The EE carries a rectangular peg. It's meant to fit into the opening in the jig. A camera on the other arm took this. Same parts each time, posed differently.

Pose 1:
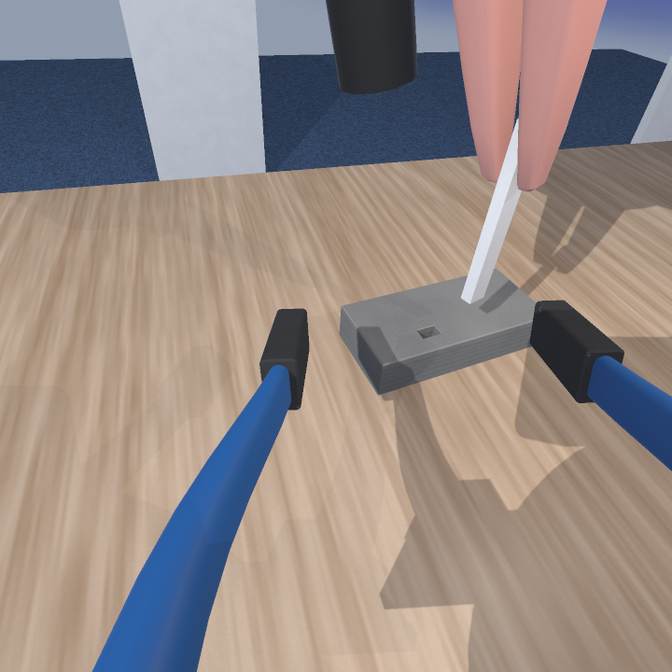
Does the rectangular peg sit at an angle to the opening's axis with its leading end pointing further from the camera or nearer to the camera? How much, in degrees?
nearer, 1°
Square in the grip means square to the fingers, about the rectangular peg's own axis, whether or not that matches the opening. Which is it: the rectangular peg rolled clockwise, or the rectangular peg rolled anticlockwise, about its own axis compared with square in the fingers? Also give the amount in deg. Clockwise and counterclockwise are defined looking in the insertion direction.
clockwise, 1°
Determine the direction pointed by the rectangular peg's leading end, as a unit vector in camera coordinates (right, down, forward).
[-0.07, 0.74, 0.67]

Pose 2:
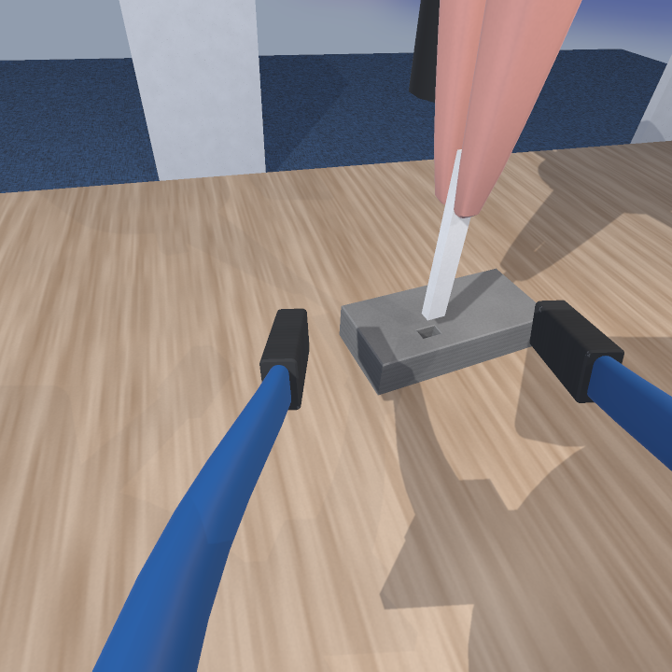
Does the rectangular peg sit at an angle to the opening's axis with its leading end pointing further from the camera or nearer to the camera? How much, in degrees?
0°
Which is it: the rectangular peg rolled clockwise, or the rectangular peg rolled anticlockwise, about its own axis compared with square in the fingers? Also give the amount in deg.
0°
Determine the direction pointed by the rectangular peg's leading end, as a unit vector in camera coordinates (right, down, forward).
[-0.04, 0.73, 0.68]

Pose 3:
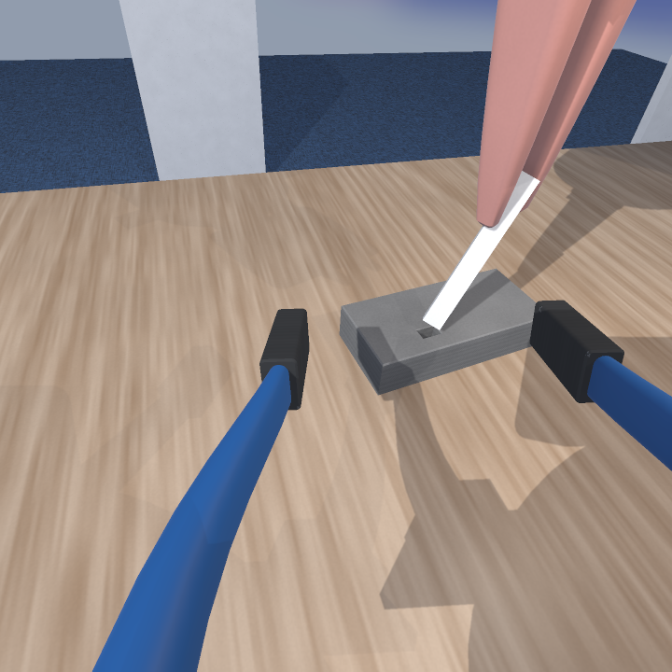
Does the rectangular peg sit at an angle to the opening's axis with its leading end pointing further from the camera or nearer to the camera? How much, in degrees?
nearer, 28°
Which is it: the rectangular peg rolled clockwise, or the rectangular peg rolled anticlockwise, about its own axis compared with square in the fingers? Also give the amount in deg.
anticlockwise, 29°
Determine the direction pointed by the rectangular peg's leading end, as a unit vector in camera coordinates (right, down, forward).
[-0.48, 0.82, 0.31]

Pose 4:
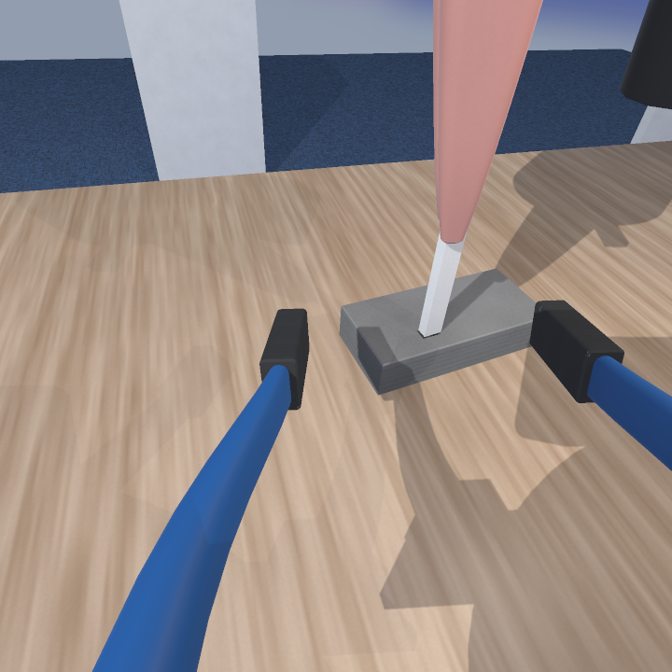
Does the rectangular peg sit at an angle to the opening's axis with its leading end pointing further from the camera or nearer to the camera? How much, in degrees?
0°
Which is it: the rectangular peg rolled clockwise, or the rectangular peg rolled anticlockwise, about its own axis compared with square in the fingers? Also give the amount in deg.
anticlockwise, 30°
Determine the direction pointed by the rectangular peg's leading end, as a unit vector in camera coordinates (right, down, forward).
[-0.04, 0.74, 0.67]

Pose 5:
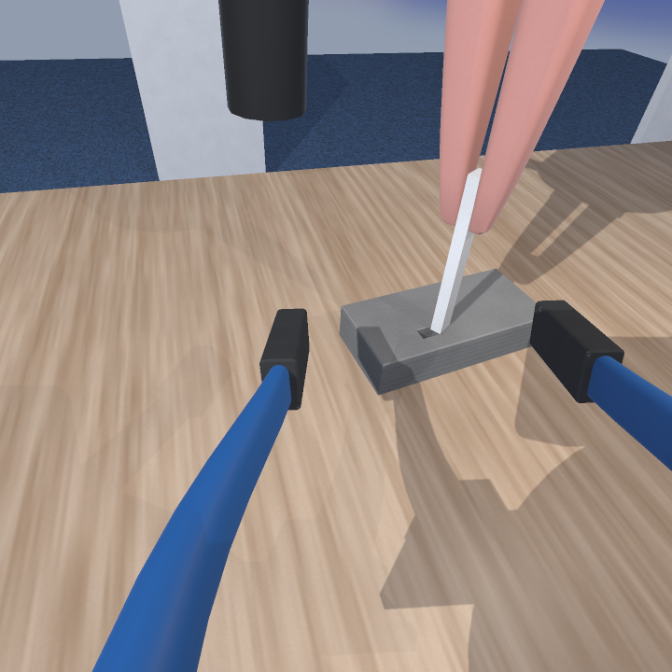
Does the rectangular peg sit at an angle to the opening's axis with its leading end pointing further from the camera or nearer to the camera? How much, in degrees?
nearer, 2°
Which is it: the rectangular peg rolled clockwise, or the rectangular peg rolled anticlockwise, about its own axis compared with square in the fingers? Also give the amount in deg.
0°
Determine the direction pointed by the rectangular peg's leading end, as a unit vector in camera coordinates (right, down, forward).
[-0.05, 0.76, 0.65]

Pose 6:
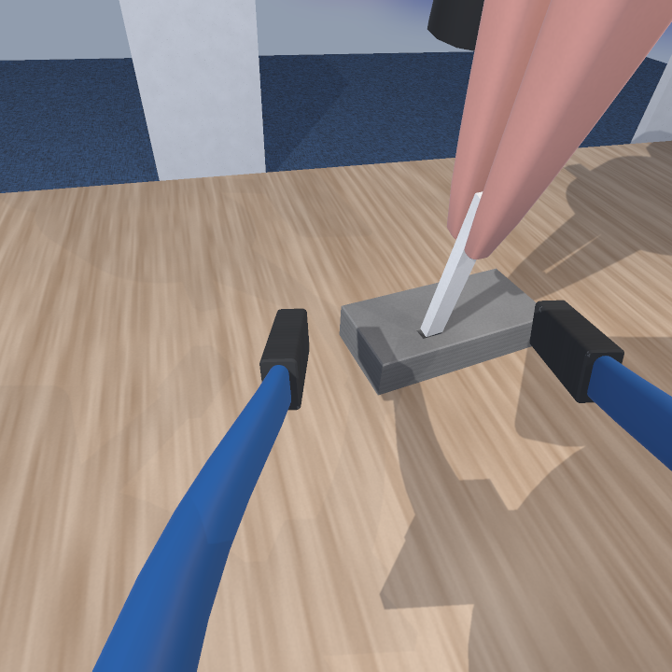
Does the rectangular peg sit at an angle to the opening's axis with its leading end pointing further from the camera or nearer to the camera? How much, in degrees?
further, 8°
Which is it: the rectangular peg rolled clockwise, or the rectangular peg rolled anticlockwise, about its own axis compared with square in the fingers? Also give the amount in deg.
anticlockwise, 3°
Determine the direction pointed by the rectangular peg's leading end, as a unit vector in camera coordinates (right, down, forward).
[-0.11, 0.60, 0.79]

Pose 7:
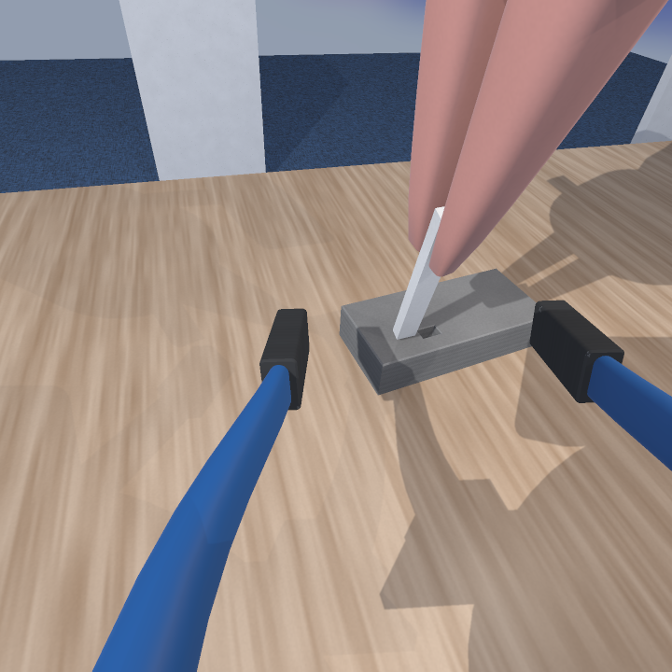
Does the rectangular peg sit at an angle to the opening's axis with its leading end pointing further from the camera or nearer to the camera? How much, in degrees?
further, 15°
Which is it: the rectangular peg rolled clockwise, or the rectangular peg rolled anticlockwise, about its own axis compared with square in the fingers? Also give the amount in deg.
clockwise, 10°
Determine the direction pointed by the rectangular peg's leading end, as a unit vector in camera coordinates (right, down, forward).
[-0.08, 0.51, 0.85]

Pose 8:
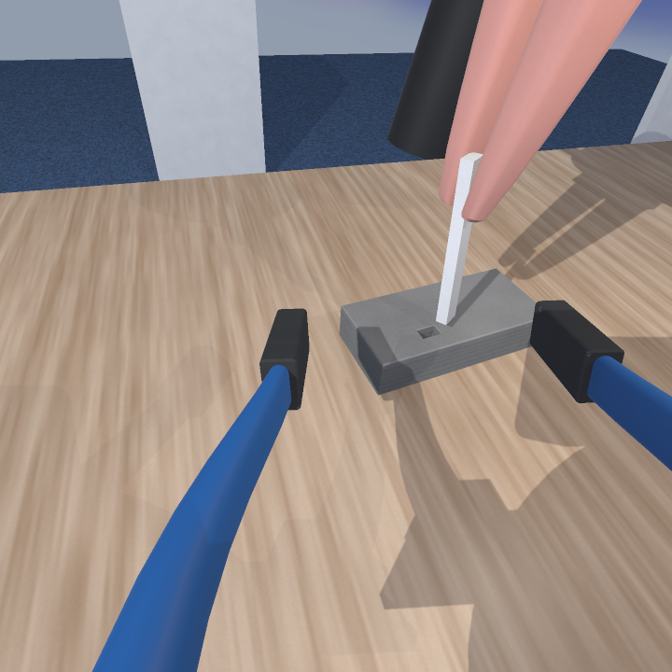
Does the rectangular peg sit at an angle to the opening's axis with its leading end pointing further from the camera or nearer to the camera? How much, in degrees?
nearer, 2°
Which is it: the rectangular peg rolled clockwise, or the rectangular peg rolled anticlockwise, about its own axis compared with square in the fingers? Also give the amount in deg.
anticlockwise, 29°
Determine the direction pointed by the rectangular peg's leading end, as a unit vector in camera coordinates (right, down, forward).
[0.02, 0.77, 0.63]
